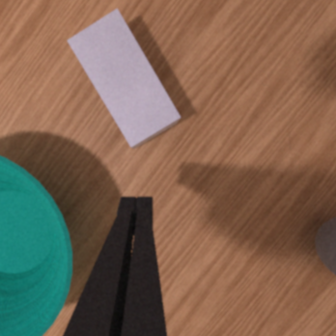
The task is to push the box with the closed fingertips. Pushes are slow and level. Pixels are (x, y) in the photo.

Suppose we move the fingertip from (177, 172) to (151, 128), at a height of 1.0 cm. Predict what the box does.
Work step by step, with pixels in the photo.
In the photo, it goes mostly up.
The center of mass is at (126, 85).
The push's line passes through the center of mass.
Pushing up, through the center of mass, slides it with almost no turn.
Answer: It slides along with almost no turn.
